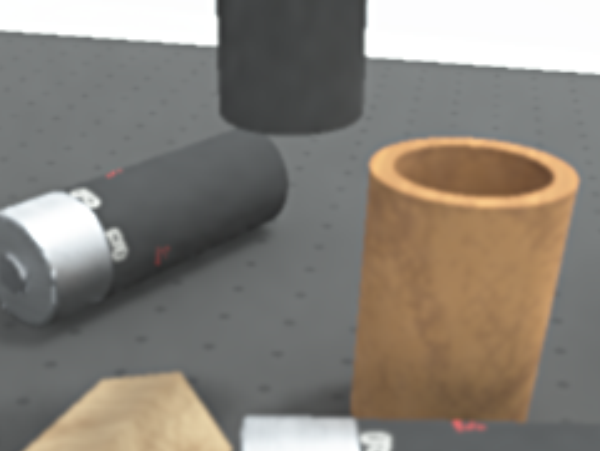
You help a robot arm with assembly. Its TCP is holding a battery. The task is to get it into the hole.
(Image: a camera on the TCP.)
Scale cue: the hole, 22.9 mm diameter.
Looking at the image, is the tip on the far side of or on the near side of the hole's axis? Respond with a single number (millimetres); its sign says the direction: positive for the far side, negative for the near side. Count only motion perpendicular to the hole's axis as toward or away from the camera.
+6.1

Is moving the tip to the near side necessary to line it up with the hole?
yes

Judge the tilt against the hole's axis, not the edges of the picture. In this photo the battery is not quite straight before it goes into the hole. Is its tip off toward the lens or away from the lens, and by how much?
Away from the lens, 2.1°

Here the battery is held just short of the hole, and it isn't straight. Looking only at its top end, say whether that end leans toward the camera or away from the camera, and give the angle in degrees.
Toward the camera, 2.1°
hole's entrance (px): (473, 169)
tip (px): (291, 113)
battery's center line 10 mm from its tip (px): (291, 36)
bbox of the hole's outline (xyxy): [392, 144, 554, 197]
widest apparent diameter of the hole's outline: 162 px
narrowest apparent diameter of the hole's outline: 52 px
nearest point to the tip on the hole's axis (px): (478, 137)
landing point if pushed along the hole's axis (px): (290, 145)
